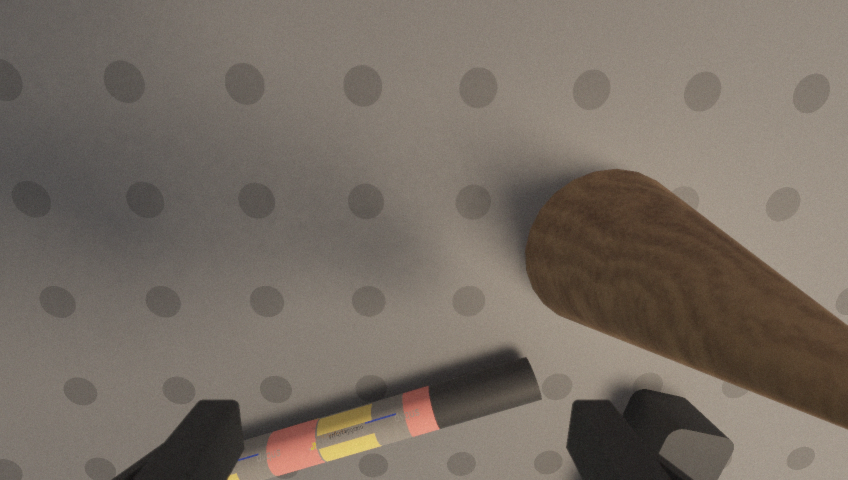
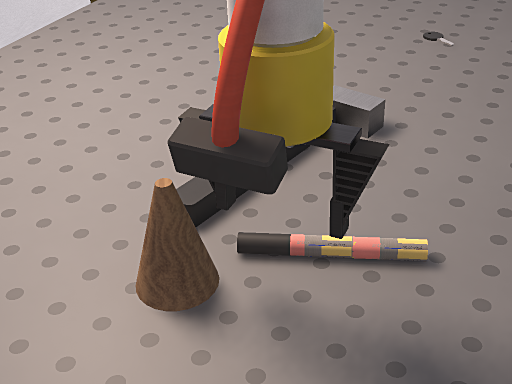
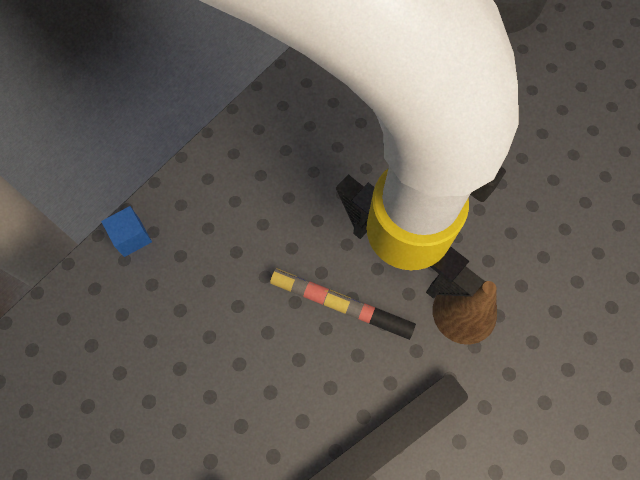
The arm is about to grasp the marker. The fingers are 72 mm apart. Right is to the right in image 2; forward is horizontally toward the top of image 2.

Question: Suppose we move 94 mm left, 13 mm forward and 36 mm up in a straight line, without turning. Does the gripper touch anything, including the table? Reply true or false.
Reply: true
